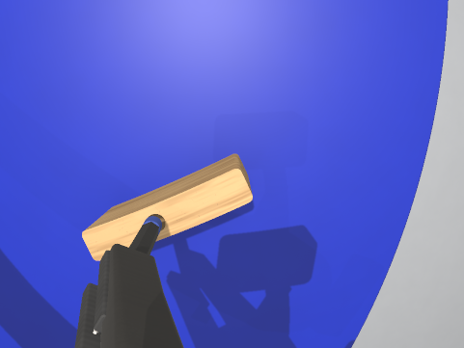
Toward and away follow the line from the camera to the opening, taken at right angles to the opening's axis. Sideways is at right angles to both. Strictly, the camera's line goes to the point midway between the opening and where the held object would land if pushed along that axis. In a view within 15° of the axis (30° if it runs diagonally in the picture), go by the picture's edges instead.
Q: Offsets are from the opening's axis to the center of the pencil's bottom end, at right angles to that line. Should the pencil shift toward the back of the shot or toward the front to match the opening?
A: Toward the back
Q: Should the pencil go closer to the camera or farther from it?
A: Farther
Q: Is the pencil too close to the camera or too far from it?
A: Too close
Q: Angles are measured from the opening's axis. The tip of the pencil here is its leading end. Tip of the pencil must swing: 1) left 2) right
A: 2
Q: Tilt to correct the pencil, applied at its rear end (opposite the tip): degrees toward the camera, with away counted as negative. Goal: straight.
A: -3°
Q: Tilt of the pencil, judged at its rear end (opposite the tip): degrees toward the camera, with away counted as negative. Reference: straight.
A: 3°
